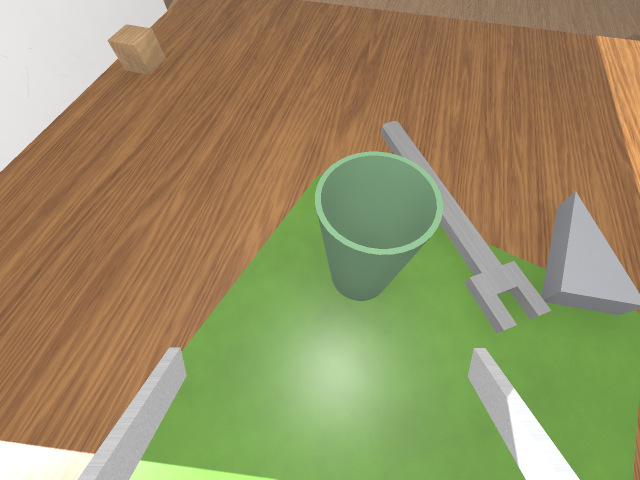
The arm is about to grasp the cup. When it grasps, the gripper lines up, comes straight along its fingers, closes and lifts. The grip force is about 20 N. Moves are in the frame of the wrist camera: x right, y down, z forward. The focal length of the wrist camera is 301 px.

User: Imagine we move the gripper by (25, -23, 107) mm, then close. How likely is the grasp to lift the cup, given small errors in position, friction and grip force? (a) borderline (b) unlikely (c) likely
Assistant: a
